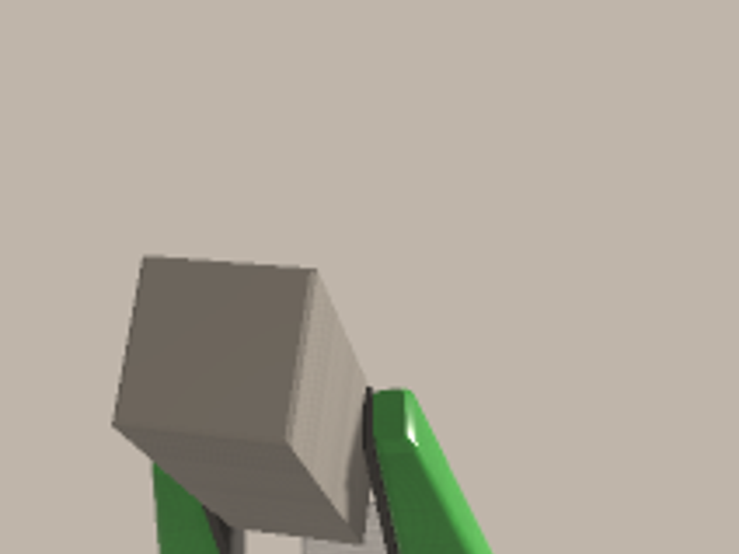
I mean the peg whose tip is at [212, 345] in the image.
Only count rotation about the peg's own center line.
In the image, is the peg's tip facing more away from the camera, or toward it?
toward
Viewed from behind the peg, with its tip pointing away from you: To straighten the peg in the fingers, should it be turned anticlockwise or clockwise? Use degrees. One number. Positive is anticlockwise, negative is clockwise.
-12
